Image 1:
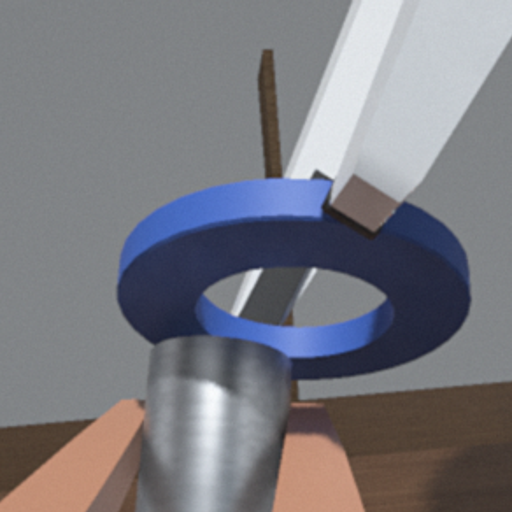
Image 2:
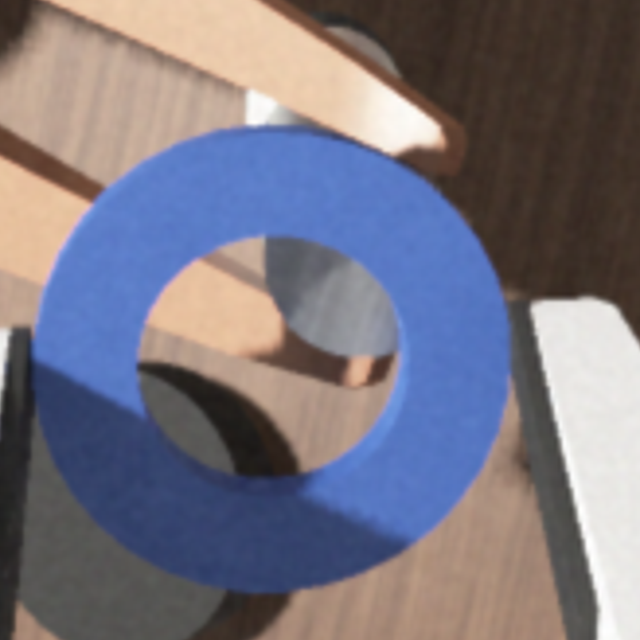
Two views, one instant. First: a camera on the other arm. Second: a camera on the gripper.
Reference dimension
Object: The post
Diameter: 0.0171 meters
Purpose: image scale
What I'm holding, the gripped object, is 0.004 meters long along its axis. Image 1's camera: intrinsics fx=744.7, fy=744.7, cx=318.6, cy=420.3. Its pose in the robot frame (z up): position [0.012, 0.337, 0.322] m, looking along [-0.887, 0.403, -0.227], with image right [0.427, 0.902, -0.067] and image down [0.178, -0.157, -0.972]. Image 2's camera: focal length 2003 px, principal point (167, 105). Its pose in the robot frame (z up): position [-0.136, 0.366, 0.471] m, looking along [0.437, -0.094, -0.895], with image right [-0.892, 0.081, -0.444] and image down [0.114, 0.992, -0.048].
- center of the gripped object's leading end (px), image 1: (295, 317)
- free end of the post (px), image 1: (221, 360)
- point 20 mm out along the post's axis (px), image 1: (231, 212)
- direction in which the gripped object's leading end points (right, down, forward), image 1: [-0.01, 0.95, -0.32]
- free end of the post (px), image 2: (363, 262)
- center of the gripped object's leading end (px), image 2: (268, 352)
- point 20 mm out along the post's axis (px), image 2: (379, 332)
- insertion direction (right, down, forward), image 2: [0.03, -0.19, 0.98]
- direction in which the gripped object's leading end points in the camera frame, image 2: [-0.05, -0.19, 0.98]
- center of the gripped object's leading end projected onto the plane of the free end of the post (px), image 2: (267, 339)
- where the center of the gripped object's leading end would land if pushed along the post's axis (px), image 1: (293, 346)
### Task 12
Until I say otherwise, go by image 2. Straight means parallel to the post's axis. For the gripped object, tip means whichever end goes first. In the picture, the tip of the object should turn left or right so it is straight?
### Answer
right
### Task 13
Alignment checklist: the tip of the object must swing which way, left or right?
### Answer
right
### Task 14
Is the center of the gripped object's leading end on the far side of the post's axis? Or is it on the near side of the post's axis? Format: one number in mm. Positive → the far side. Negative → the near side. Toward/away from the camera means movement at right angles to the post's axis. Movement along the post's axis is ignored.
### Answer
+6
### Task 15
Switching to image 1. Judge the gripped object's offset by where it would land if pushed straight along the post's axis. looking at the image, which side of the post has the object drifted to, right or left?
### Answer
right
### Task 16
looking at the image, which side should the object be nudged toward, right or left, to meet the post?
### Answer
left
